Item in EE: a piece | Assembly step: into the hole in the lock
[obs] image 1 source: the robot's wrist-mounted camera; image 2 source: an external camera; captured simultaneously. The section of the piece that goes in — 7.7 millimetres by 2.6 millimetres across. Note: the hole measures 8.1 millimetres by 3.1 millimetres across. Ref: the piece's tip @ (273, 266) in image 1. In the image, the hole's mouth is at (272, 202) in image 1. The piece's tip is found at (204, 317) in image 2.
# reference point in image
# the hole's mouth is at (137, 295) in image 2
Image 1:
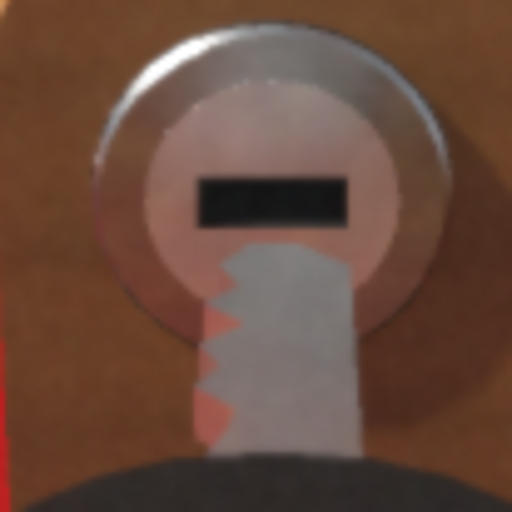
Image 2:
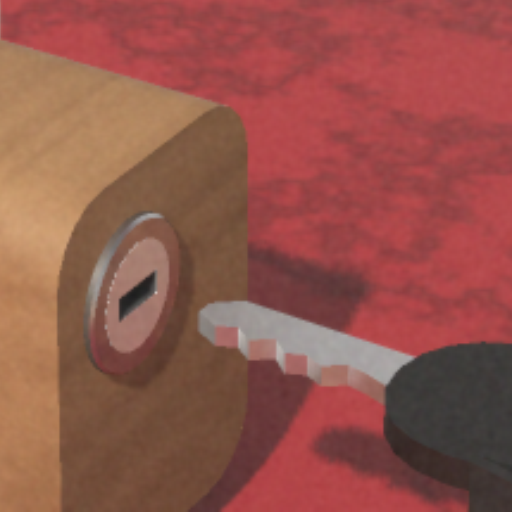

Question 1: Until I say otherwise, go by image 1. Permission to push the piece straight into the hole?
Yes. It's lined up and straight, so guide it straight in.
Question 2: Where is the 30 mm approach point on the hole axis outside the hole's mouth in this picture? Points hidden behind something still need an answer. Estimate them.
(273, 454)
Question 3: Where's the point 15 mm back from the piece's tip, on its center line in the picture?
(273, 394)
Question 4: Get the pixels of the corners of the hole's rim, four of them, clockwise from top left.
(196, 175), (348, 175), (347, 229), (196, 229)
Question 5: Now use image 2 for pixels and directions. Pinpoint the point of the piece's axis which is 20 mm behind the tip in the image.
(362, 370)
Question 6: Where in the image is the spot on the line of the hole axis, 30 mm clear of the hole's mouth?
(371, 373)
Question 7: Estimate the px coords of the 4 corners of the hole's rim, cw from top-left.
(118, 298), (156, 268), (156, 292), (119, 322)
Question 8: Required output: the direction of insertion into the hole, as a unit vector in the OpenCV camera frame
[-0.76, -0.17, 0.63]
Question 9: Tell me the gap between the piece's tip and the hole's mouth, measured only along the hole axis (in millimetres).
9 mm
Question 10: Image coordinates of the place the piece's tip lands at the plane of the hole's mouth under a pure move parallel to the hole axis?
(137, 295)
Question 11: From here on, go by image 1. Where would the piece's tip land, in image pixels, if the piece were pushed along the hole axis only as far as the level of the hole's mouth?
(273, 202)
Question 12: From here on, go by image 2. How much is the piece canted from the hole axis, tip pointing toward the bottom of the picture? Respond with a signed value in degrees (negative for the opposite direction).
0
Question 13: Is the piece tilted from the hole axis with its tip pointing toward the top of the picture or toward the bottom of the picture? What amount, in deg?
0°
